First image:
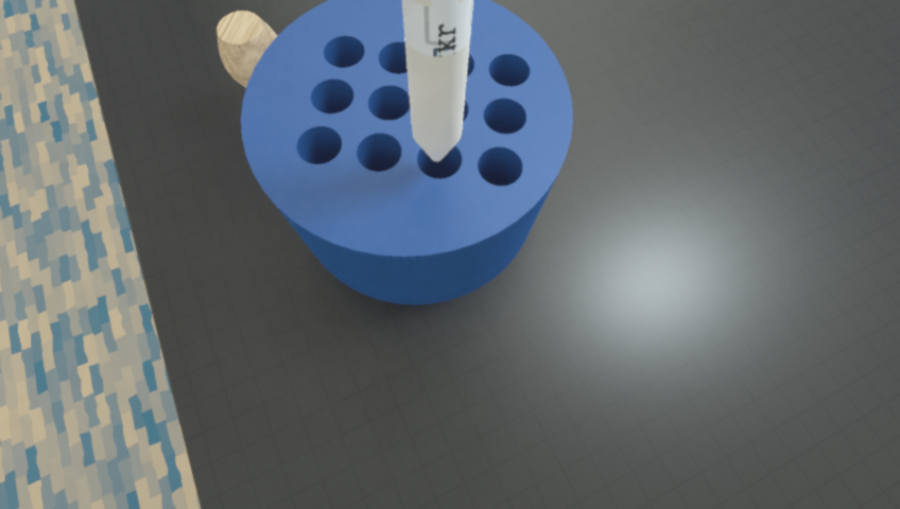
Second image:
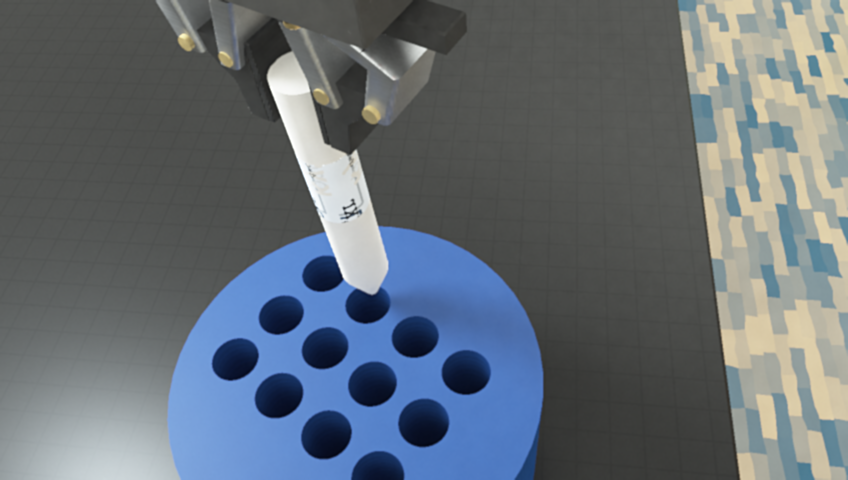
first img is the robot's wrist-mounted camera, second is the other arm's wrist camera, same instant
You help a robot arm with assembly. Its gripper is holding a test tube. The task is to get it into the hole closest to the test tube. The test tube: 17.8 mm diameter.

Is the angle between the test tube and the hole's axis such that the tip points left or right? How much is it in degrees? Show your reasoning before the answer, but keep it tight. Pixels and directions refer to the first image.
Tip at [436, 156]
50 mm back along its center line: [437, 54]
If it were straight, that would be at [435, 59]
The difference has a component of 2.1 px right
At about 3.5 px/mm, that's 2.1 / 3.5 = 0.6 mm
Its tail end leans asin(0.6 / 50) = 1° that way, so its tip points left
So: 1 degree left
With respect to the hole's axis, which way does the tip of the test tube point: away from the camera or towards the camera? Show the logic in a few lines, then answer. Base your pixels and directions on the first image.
Tip at [436, 156]
50 mm back along its center line: [437, 54]
If it were straight, that would be at [435, 59]
The difference has a component of 5.7 px away from the camera
At about 2.74 px/mm, that's 5.7 / 2.74 = 2.1 mm
Its tail end leans asin(2.1 / 50) = 2° that way, so its tip points towards the camera
So: Towards
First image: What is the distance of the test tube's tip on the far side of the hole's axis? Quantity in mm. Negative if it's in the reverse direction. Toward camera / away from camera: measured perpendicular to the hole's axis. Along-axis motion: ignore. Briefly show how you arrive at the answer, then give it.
The first image: tip at [436, 156], hole at [439, 159]
The second image: tip at [372, 289], hole at [367, 303]
Let g be the gap along the axis, d the offset away from the first image's camera, and s the offset to the right in the first image
s ≈ -1.1 mm
In the first image it looks 0.9 mm out along the axis: 0.54 g + 0.84 d = 0.9
In the second image it looks 5.0 mm out along the axis: 0.54 g - 0.57 d + 0.62 s = 5.0
Solving: g = 6.9 mm, d = -3.4 mm
So: -3.4
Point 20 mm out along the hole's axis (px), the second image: [360, 276]
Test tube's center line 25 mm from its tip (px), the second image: [360, 254]
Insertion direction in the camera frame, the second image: [0.08, 0.60, 0.80]
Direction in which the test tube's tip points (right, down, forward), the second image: [0.11, 0.57, 0.81]
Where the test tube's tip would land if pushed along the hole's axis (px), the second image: [374, 298]
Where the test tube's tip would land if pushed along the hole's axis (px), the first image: [436, 166]
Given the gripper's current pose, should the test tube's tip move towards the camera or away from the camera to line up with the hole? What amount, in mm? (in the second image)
1.5 mm towards
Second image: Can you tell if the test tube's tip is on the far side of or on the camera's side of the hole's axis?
Far side
